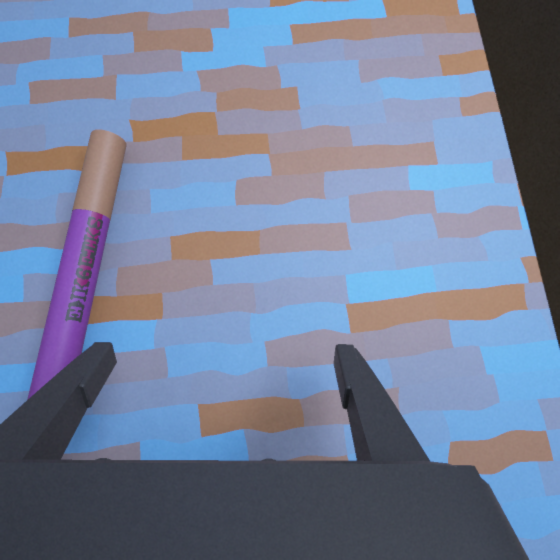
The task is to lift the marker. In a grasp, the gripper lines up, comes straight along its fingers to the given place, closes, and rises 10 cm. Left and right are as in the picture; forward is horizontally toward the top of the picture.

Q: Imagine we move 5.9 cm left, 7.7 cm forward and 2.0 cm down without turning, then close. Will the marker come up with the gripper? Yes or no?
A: Yes
